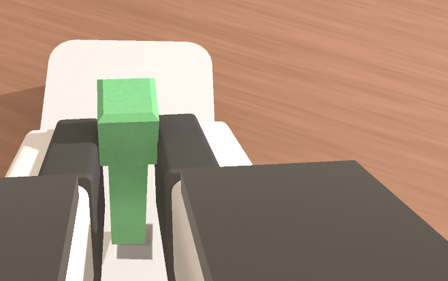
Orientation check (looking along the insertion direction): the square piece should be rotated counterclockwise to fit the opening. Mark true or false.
False
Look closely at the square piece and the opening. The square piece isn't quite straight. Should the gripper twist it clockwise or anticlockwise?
clockwise
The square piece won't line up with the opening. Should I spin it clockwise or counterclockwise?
Spin it 4.6° clockwise.
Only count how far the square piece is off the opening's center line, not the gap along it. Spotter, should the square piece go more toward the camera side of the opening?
Yes
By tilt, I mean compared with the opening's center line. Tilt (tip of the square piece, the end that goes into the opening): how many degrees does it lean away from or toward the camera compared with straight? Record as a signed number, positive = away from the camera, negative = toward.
-13.8°
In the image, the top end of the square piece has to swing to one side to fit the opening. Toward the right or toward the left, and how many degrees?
Toward the left, 1.7°
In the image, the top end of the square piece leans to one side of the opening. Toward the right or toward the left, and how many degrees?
Toward the right, 1.7°
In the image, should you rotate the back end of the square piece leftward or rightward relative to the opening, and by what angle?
Leftward, 1.7°
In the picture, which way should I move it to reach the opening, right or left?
right
